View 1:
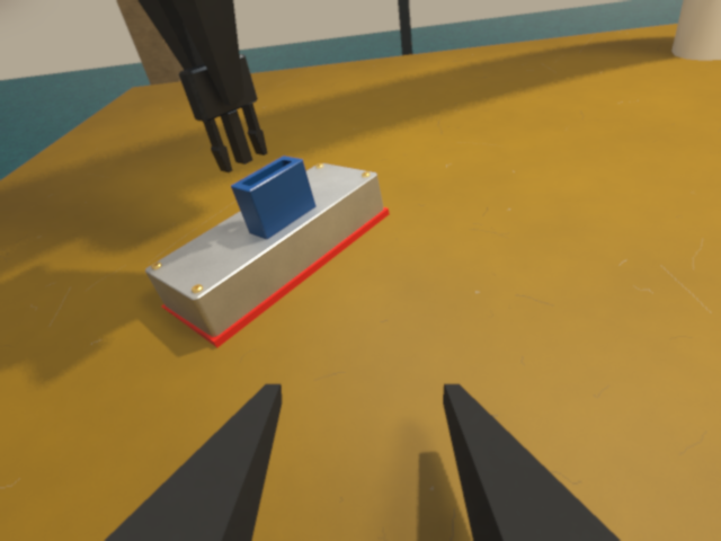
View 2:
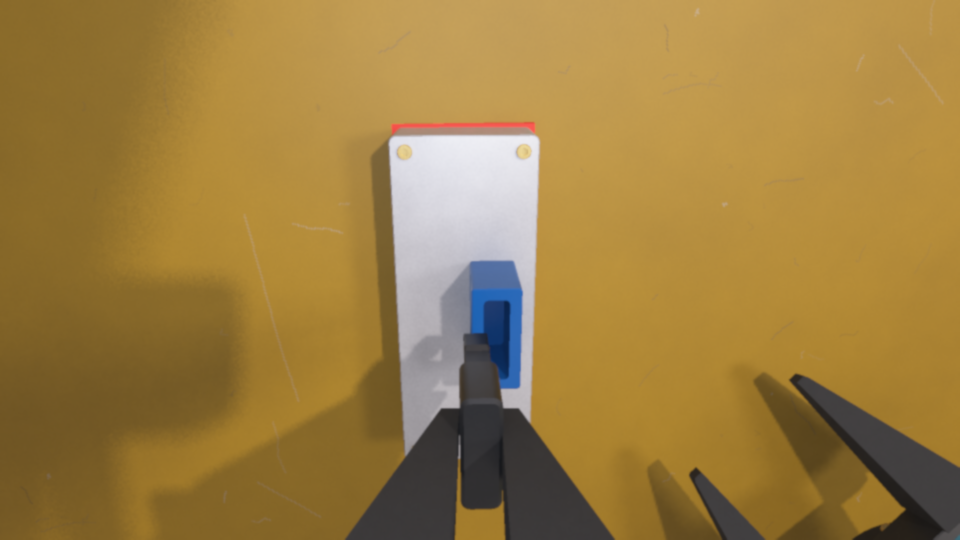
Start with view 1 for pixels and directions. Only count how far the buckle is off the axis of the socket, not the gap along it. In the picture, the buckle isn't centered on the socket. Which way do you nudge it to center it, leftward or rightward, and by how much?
Rightward, 9.1 mm

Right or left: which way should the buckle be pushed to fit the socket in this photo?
It should be pushed to the right.

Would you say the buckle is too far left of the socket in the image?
Yes

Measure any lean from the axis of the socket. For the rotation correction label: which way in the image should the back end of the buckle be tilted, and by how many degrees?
Left, 2°

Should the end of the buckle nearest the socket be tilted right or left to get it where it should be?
right

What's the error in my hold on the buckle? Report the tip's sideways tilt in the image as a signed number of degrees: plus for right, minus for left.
-2°

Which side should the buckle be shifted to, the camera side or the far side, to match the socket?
The camera side, 3.1 mm.

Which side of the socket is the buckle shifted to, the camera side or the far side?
The far side, 3.1 mm.

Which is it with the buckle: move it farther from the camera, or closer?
Move it closer to the camera, 3.1 mm.
